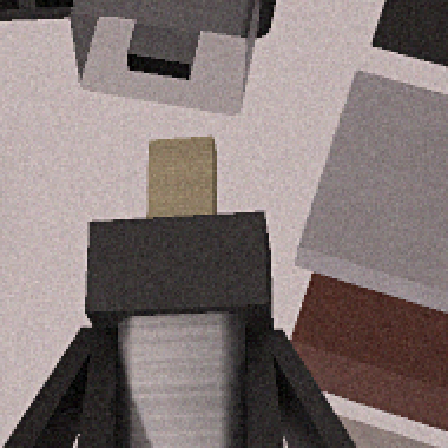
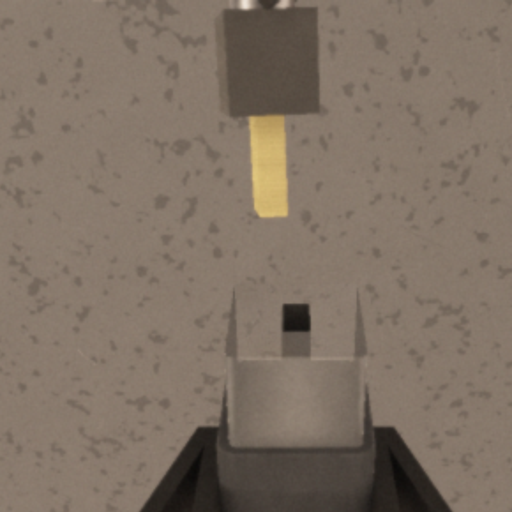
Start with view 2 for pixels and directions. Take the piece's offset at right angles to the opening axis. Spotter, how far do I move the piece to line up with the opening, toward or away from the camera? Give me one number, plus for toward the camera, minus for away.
+5.1 mm

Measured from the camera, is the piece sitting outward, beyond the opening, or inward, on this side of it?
Outward

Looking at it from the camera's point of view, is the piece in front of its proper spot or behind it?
behind

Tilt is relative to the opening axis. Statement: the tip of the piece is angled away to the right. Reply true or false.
true

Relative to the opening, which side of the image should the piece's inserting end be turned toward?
Left

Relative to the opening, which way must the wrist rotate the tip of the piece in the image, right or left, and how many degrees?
Left, 1.8 degrees

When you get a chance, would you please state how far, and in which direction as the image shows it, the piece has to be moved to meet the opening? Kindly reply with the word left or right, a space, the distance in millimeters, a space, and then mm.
right 2.9 mm

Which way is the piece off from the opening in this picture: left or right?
left

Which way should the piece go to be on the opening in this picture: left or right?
right

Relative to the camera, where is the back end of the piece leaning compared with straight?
Away from the camera

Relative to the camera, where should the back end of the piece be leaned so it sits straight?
Toward the camera
